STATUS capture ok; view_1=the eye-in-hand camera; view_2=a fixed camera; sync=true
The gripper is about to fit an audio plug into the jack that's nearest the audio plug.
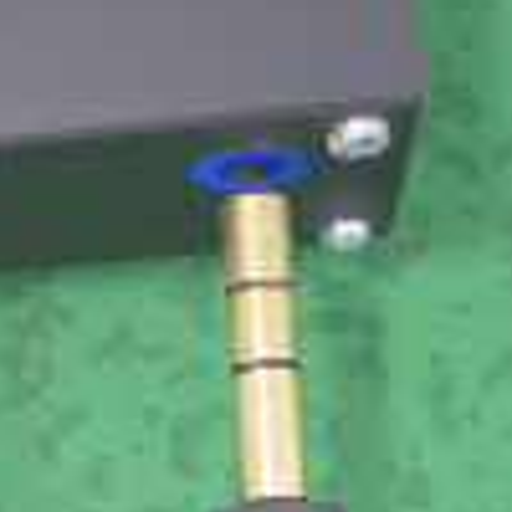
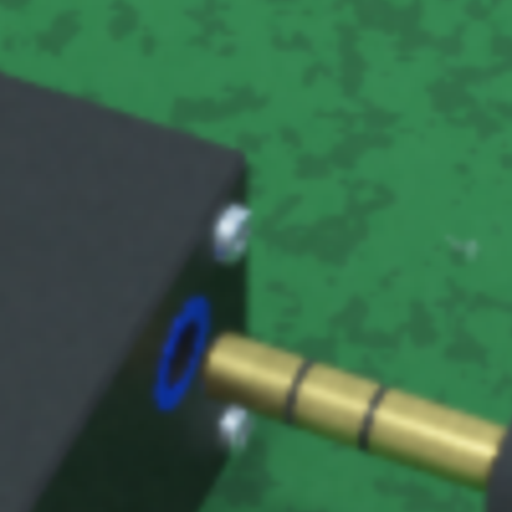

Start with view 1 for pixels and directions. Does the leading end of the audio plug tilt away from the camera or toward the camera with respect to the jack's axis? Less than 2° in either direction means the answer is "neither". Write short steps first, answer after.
If it were straight, the audio plug would be seen about 71° from end-on
It's seen about 71° from end-on
Its back end leans 71 - 71 = 0°
Answer: neither
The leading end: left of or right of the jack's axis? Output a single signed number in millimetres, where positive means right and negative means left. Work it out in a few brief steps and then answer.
Leading end at (253, 195), jack at (250, 168)
Gap along the axis ≈ 2.7 mm
Pushed straight in, it lands at (251, 168)
Its miss has a component of 1.1 px right
Scale that way ≈ 10.63 px/mm
Offset = 1.1 / 10.63 = 0.1 mm
Answer: 0.1
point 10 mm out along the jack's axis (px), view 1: (257, 270)
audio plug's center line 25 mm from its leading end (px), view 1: (271, 456)
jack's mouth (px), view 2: (182, 353)
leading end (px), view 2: (208, 361)
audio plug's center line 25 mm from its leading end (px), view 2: (457, 447)
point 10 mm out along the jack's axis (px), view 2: (280, 387)
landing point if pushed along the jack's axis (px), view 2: (182, 352)
